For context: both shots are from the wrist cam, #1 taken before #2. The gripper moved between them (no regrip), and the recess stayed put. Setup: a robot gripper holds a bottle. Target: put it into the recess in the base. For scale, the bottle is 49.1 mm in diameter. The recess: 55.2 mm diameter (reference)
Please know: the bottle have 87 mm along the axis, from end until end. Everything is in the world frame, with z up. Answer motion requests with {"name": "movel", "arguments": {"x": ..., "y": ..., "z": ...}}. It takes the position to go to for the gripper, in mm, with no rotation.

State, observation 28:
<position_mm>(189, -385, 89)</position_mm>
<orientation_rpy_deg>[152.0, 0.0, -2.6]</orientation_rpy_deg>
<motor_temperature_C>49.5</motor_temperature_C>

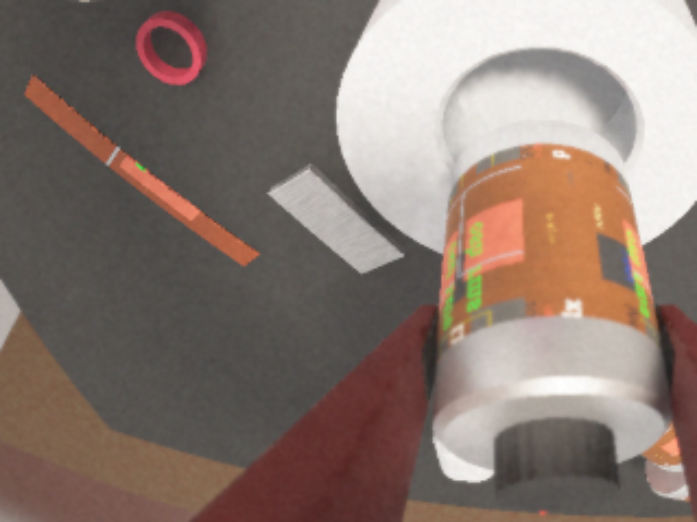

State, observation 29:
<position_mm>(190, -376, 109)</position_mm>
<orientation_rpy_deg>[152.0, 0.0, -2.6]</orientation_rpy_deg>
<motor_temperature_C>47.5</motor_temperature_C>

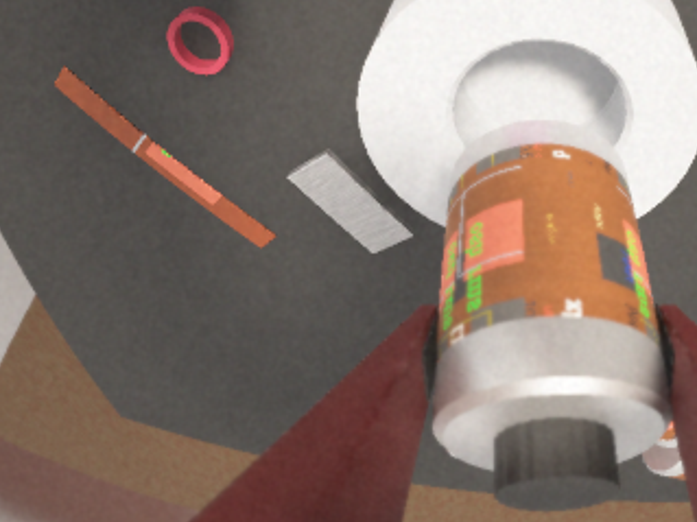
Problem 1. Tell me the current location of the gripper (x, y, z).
(190, -376, 109)
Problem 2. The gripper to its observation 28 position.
{"name": "movel", "arguments": {"x": 189, "y": -385, "z": 89}}
